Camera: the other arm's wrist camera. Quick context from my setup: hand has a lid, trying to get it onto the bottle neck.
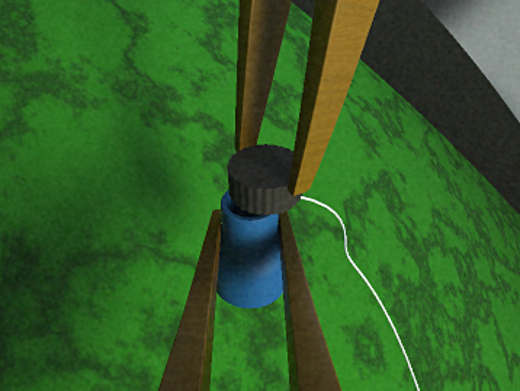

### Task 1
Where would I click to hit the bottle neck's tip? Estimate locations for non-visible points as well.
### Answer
(249, 201)
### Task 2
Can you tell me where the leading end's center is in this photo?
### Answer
(265, 190)
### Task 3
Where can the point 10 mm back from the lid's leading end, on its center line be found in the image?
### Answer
(265, 170)
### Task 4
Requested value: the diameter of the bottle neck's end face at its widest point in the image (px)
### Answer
56
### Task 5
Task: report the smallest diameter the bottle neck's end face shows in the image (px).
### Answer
37
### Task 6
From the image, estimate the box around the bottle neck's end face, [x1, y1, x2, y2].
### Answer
[221, 183, 277, 220]
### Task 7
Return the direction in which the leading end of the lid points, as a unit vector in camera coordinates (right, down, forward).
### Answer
[0.01, 0.90, 0.44]
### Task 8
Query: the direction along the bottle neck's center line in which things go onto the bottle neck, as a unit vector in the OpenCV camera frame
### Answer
[0.00, 0.89, 0.45]
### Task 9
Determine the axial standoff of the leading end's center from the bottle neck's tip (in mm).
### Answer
5.6
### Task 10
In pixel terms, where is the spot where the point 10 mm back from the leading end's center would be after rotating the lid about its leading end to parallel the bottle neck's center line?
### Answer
(266, 170)
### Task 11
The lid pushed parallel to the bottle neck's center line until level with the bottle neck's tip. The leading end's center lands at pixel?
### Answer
(265, 200)
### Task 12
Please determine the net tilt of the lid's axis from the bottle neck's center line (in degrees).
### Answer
1
